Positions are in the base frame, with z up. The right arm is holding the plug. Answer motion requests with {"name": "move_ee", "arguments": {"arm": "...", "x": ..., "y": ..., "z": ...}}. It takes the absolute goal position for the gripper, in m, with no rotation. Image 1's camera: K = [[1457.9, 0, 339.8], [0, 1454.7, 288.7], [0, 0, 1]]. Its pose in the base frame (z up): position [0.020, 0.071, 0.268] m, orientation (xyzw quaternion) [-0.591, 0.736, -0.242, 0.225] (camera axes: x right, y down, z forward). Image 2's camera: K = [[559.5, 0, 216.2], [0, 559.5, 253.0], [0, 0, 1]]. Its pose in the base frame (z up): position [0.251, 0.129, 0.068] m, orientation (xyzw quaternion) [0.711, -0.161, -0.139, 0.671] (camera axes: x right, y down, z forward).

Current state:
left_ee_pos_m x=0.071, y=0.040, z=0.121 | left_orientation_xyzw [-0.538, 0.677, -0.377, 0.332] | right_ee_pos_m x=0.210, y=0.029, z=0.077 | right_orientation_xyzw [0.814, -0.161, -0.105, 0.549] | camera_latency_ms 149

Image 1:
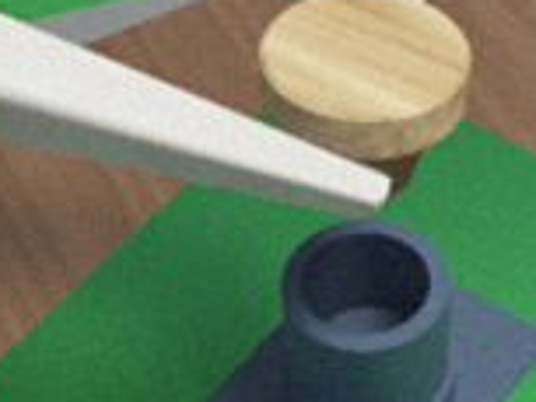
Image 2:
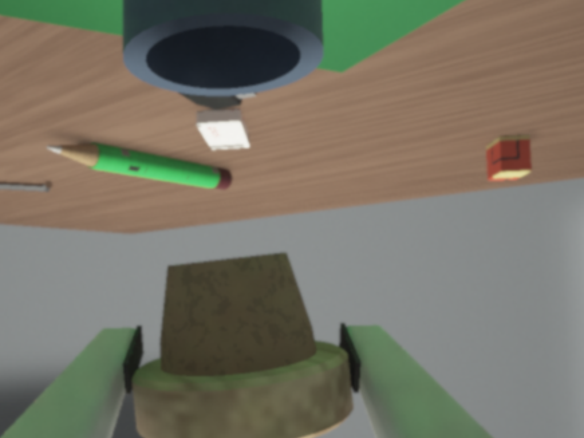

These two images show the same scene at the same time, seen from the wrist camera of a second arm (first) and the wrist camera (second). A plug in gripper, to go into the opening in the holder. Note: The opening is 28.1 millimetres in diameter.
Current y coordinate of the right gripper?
0.029 m

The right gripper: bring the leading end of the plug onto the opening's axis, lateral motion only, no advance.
{"name": "move_ee", "arguments": {"arm": "right", "x": 0.210, "y": 0.029, "z": 0.077}}

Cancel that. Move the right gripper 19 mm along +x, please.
{"name": "move_ee", "arguments": {"arm": "right", "x": 0.229, "y": 0.029, "z": 0.077}}

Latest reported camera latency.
149 ms
